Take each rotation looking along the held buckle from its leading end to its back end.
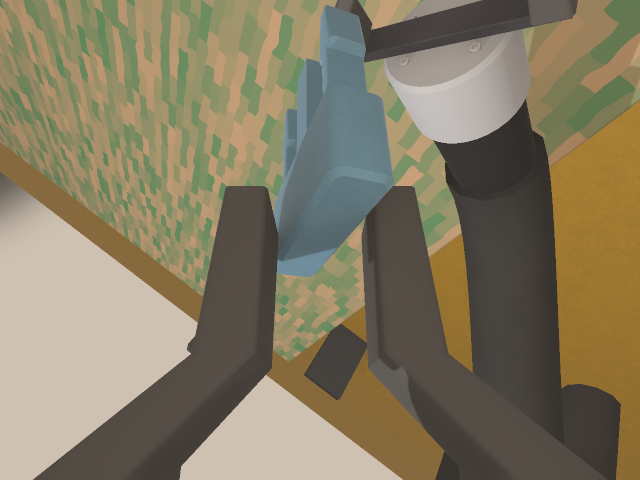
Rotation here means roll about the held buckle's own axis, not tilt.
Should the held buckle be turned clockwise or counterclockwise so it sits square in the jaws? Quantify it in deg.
Clockwise, 19.5°

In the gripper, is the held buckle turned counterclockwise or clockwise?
Counterclockwise
